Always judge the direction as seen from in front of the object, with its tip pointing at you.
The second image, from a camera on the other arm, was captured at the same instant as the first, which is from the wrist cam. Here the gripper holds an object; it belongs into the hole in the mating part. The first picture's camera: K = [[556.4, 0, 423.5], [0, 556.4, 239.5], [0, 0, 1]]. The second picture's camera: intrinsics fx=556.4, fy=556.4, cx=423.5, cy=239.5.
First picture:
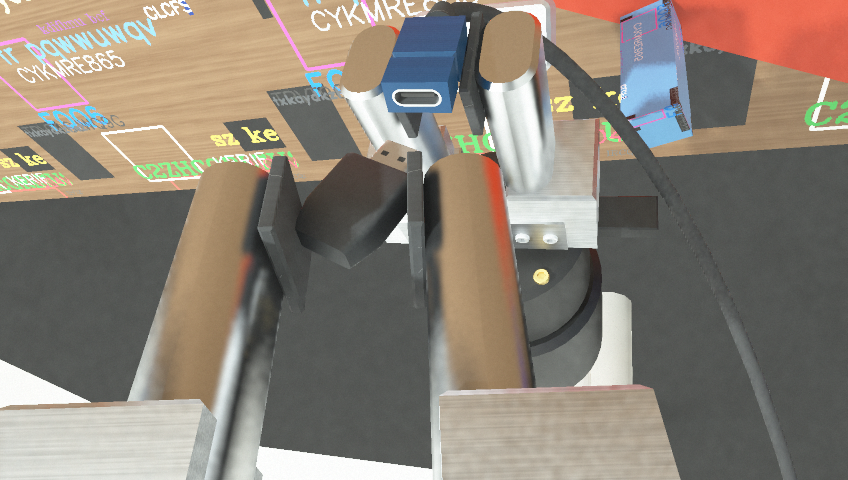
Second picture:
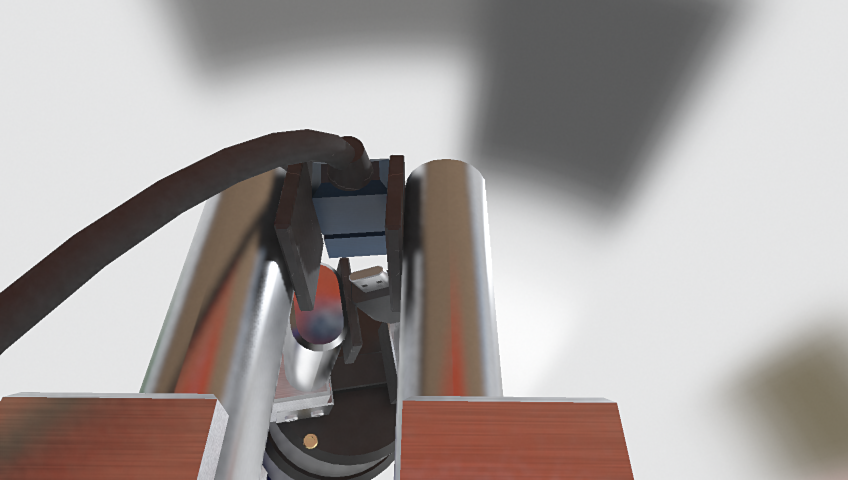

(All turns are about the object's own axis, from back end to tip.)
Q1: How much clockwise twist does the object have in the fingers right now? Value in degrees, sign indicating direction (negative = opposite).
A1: 8
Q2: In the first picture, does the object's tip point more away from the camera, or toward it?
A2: Away
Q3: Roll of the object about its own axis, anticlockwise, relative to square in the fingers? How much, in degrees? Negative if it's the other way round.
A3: -8
